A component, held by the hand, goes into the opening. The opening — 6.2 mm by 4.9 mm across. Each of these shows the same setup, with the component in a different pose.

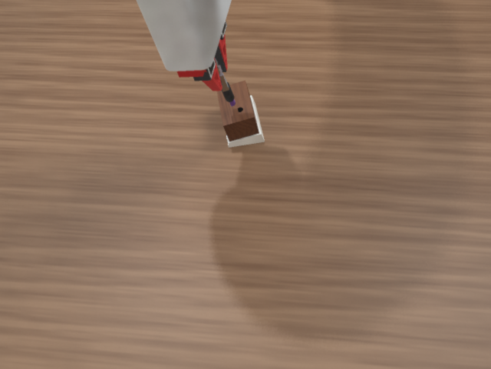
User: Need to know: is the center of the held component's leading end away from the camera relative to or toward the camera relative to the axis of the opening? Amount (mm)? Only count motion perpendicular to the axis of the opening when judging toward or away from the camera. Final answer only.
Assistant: 3 mm away

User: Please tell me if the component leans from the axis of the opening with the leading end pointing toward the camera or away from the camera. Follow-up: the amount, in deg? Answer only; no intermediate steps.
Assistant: 21 degrees away
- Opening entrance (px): (239, 109)
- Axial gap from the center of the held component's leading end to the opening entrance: 7 mm

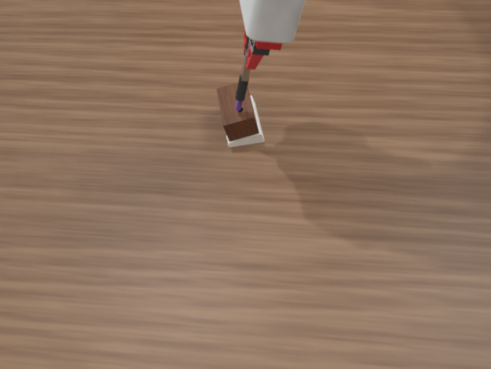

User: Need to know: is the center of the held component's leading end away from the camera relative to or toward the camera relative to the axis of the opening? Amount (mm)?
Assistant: 3 mm toward

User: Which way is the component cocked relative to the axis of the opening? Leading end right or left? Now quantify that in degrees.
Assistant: 23 degrees left
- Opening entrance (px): (239, 109)
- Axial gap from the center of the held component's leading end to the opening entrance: 5 mm

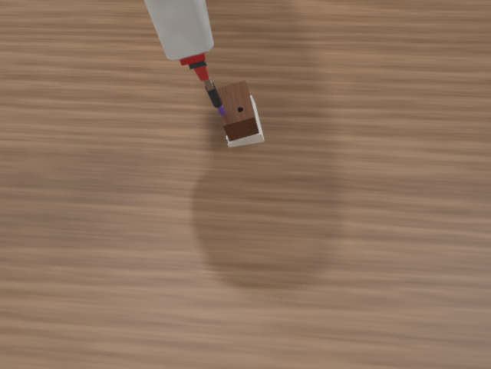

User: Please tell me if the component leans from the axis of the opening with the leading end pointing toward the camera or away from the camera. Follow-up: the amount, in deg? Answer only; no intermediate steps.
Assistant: 1 degree away

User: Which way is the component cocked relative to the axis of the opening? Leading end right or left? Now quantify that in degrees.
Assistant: 3 degrees right
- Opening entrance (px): (239, 109)
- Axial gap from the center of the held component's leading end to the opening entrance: 2 mm
